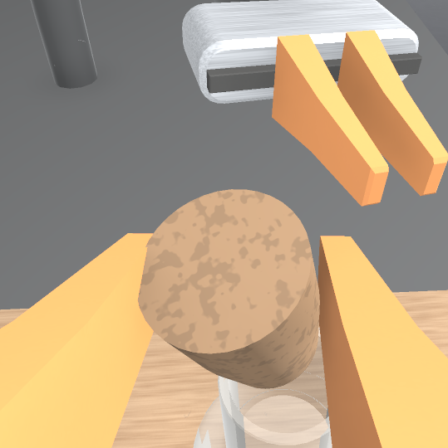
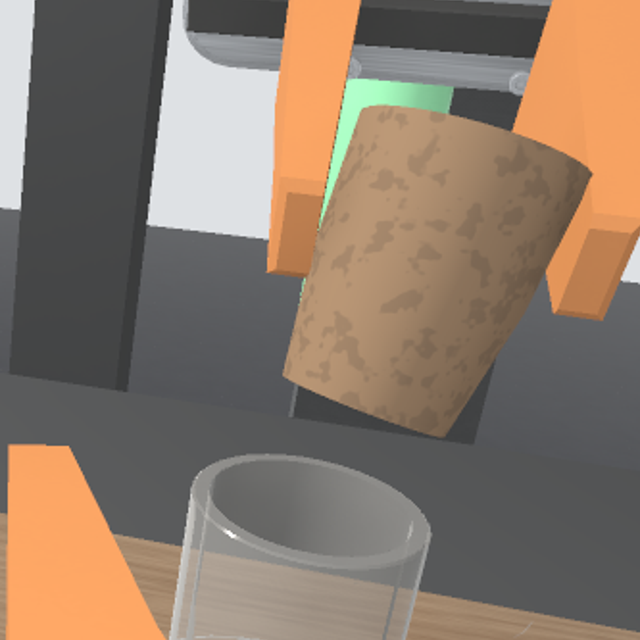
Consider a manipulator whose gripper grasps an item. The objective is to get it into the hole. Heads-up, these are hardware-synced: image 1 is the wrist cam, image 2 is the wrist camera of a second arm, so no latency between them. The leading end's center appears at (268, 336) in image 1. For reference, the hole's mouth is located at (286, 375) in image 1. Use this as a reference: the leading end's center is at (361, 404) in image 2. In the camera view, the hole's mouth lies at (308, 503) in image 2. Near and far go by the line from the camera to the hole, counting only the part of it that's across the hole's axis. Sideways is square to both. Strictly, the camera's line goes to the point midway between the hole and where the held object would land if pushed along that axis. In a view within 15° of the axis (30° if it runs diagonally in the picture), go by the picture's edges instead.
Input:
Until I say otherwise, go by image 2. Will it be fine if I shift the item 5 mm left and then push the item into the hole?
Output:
No. Tilt the item's top 10.7 degrees left and 15.8 degrees toward the camera, pivoting on its leading end. Then make that move, and guide it straight in.
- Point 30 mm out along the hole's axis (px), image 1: (288, 307)
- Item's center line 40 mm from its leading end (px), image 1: (223, 265)
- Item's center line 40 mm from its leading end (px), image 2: (468, 152)
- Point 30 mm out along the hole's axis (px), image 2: (343, 327)
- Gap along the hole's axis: 18 mm
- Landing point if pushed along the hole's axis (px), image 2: (339, 509)
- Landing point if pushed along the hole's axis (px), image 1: (268, 375)
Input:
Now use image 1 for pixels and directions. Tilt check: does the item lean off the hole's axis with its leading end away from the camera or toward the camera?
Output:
Away
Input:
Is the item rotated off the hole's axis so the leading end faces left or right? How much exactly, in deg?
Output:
Right, 11.4 degrees
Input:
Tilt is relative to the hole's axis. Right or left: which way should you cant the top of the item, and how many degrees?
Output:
Right, 11.4 degrees
